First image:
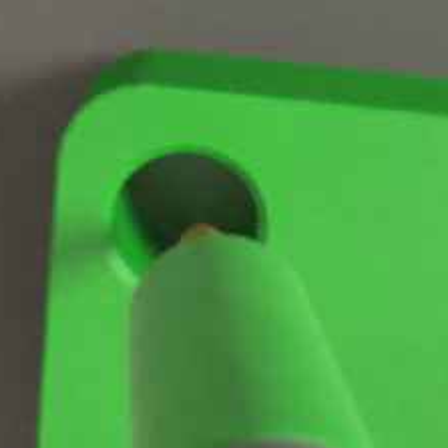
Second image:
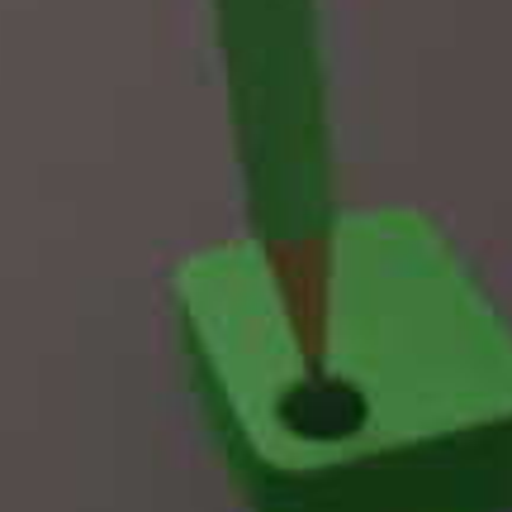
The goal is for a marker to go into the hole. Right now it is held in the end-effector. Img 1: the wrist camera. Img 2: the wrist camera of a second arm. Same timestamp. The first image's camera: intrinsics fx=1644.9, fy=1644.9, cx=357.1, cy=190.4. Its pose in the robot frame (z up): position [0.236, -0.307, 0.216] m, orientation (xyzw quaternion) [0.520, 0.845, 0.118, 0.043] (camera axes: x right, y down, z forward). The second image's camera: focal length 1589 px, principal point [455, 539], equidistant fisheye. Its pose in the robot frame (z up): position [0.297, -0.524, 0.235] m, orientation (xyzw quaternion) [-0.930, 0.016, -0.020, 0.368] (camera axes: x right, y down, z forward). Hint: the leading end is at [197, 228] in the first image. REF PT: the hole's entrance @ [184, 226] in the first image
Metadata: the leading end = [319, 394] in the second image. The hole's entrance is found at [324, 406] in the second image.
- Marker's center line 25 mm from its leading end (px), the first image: [209, 281]
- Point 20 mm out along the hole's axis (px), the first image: [174, 276]
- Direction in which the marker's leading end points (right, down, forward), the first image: [-0.14, -0.20, 0.97]
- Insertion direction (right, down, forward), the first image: [-0.05, -0.24, 0.97]
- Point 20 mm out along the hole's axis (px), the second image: [321, 326]
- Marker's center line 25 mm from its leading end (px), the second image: [303, 288]
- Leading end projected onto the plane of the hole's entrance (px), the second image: [319, 401]
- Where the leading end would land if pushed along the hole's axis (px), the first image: [198, 224]
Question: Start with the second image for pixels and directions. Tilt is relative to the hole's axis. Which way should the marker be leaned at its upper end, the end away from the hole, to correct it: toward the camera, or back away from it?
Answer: Toward the camera
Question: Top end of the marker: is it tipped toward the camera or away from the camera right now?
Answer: away
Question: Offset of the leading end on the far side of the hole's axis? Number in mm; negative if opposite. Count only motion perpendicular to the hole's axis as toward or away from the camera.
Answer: 1.4
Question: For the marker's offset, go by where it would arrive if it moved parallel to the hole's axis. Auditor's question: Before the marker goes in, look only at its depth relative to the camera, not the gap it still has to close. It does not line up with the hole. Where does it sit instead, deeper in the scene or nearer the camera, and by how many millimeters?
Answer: Deeper in the scene, 1.4 mm
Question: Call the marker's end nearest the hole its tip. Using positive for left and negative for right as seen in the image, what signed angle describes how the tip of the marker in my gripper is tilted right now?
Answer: -5°
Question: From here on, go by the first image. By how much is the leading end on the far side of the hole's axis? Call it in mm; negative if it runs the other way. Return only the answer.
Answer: -0.6
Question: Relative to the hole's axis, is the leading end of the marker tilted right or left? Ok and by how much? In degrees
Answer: 5° left
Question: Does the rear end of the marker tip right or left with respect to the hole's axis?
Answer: Right
